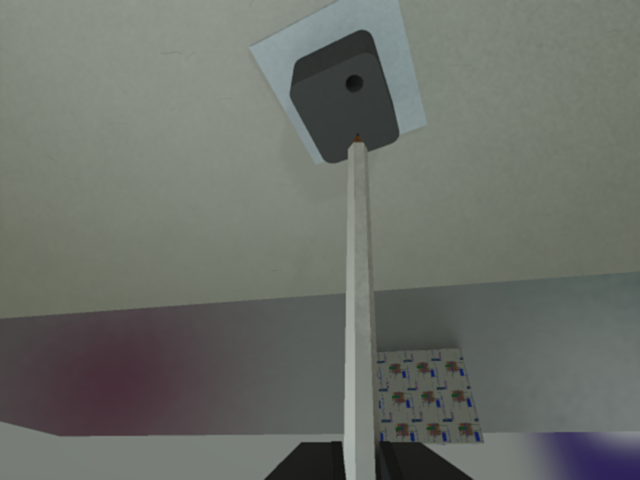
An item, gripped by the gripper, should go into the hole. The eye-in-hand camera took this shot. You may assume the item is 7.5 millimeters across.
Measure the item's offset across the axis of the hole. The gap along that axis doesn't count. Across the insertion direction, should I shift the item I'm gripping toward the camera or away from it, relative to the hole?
I should shift it toward the camera.

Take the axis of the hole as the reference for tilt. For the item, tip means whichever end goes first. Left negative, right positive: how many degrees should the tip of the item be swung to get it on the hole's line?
-2°

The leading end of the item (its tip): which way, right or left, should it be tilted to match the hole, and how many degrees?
Left, 2°
